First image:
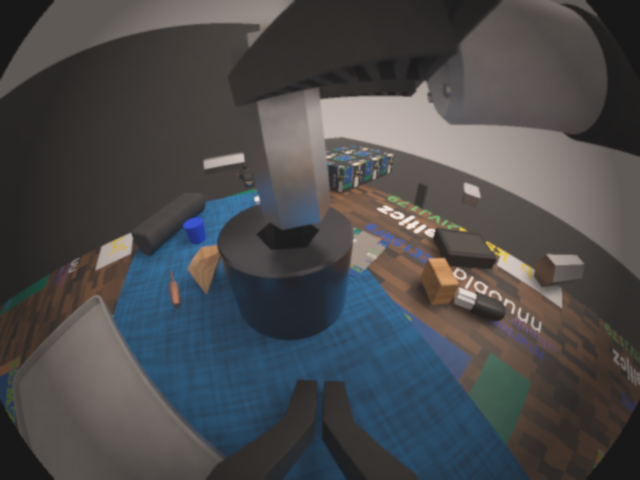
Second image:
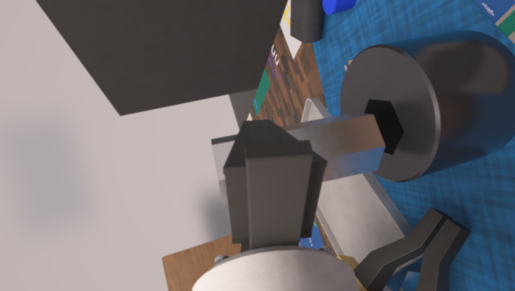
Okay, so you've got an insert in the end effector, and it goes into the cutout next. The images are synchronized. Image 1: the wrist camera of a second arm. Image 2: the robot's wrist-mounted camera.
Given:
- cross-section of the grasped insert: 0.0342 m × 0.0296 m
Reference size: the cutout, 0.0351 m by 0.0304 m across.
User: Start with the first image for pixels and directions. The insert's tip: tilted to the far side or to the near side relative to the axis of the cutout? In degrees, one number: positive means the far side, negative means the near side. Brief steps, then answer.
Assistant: If it were straight, the insert would be seen about 63° from end-on
It's seen about 64° from end-on
Its tail end leans 64 - 63 = 1° to the far side, so its tip points to the near side
Answer: -1

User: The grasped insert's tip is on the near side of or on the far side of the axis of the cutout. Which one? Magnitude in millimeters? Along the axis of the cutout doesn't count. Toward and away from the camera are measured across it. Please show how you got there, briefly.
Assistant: The first image: tip at (297, 211), cutout at (287, 232)
The second image: tip at (366, 140), cutout at (380, 126)
Let g be the gap along the axis, d the offset away from the first image's camera, and s the offset to the right in the first image
s ≈ 5.7 mm
In the first image it looks 9.8 mm out along the axis: 0.84 g + 0.54 d - 0.02 s = 9.8
In the second image it looks 5.3 mm across the axis (down is positive): -0.94 d + 0.33 s = 5.3
Solving: g = 14.1 mm, d = -3.6 mm
Answer: 3.6 mm to the near side

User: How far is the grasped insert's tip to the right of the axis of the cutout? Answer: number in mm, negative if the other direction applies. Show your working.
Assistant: Tip at (297, 211), cutout at (287, 232)
Gap along the axis ≈ 14.0 mm
Pushed straight in, it lands at (298, 235)
Its miss has a component of 10.6 px right
Scale that way ≈ 1.86 px/mm
Offset = 10.6 / 1.86 = 5.7 mm
Answer: 5.7

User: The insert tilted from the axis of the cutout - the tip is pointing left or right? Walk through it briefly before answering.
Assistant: Tip at (297, 211)
50 mm back along its center line: (280, 108)
If it were straight, that would be at (294, 107)
The difference has a component of 13.9 px left
At about 2.39 px/mm, that's 13.9 / 2.39 = 5.8 mm
Its tail end leans asin(5.8 / 50) = 7° that way, so its tip points right
Answer: right

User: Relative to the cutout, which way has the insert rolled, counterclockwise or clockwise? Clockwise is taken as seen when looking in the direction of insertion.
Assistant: counterclockwise

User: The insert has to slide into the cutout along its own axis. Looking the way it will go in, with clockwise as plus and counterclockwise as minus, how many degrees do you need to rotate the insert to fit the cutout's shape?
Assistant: +3°
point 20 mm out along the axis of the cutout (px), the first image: (285, 198)
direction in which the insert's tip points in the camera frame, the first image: [0.11, 0.82, 0.56]
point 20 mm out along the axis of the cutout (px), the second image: (350, 134)
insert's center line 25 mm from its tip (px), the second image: (323, 148)
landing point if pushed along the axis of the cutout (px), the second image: (387, 134)

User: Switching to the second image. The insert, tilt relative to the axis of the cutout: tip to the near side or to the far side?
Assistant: near side

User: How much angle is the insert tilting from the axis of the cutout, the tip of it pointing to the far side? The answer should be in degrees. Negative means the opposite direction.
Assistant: -6
